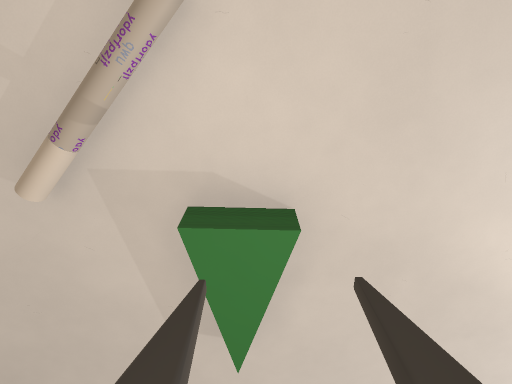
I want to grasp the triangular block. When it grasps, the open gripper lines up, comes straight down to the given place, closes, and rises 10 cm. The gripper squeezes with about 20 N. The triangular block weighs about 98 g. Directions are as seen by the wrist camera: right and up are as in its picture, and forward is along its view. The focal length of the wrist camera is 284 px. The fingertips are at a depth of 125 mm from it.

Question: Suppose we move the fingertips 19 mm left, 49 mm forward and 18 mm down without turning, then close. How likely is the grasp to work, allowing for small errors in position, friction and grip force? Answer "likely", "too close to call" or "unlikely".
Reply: too close to call
